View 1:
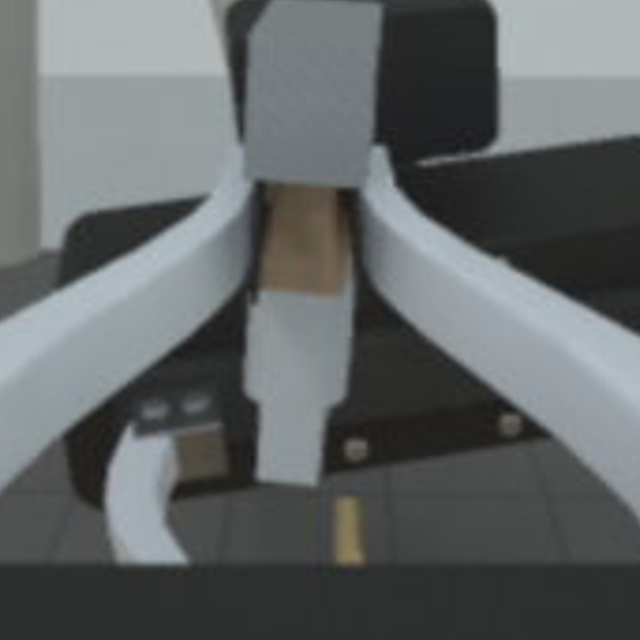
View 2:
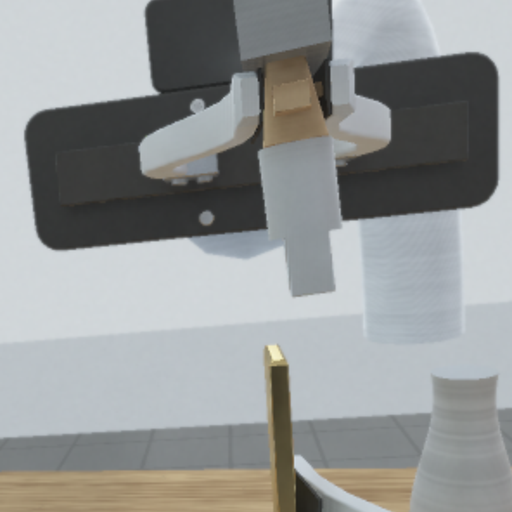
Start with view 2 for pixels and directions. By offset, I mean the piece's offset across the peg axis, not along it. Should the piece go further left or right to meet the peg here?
left

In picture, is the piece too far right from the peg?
Yes

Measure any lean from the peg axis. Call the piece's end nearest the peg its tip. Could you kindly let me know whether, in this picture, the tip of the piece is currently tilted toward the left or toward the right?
The tip is tilted toward the right.

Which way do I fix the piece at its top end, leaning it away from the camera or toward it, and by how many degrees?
Toward the camera, 3°

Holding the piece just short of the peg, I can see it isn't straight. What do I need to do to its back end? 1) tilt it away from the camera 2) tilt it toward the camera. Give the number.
2
